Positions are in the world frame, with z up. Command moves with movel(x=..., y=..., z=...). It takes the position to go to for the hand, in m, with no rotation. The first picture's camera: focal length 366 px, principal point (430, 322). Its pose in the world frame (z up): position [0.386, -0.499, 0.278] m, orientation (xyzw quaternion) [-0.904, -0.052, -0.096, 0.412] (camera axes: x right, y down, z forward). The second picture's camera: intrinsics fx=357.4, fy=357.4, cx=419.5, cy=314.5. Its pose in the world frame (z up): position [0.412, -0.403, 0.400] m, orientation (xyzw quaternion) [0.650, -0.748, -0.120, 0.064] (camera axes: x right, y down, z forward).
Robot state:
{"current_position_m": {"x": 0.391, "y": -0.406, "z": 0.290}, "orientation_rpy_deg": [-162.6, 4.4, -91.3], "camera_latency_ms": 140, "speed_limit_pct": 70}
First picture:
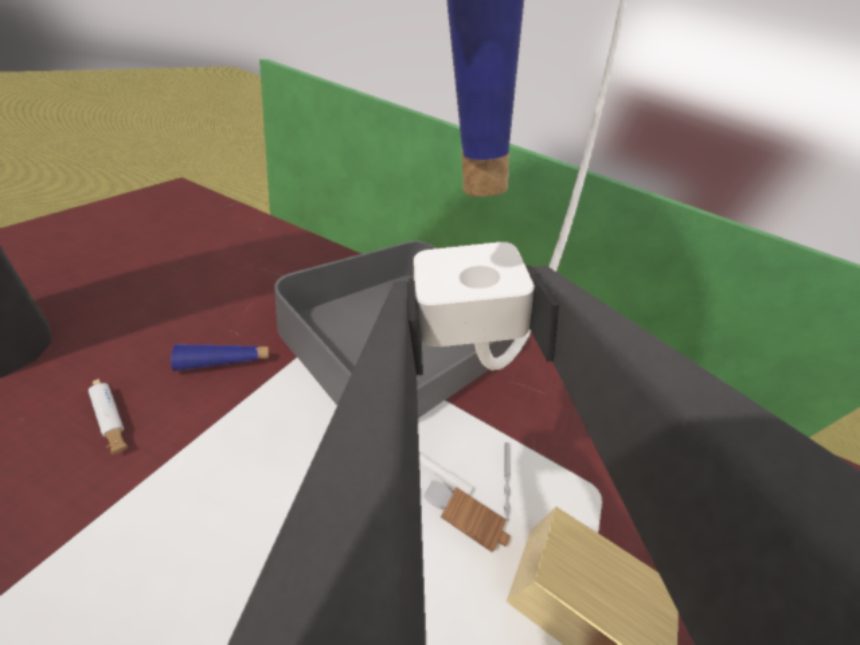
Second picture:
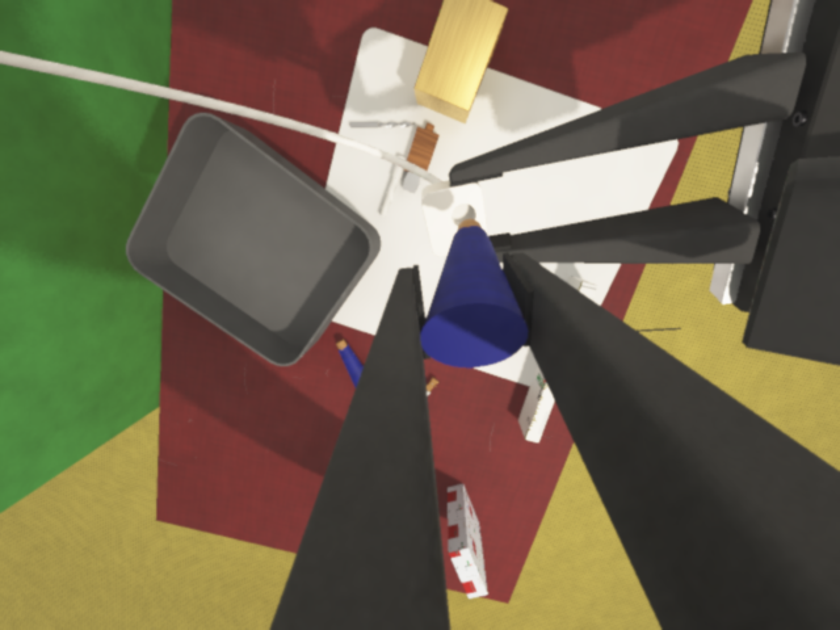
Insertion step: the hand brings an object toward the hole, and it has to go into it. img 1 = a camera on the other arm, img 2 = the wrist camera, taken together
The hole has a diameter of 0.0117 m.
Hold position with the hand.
movel(x=0.391, y=-0.406, z=0.290)
